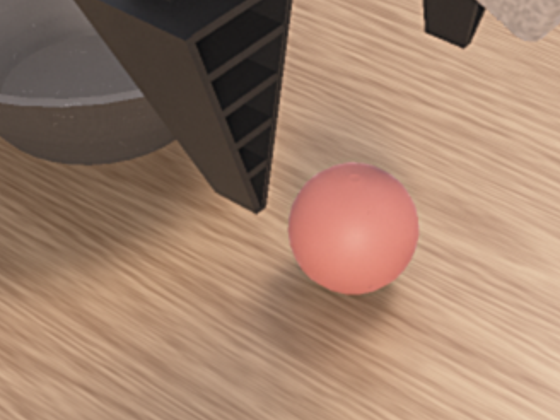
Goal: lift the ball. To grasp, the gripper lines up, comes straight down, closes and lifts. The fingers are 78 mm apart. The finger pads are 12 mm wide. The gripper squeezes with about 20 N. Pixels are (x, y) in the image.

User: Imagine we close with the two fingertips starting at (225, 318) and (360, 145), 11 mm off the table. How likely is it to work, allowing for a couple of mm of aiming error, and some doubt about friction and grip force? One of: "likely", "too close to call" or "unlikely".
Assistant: too close to call
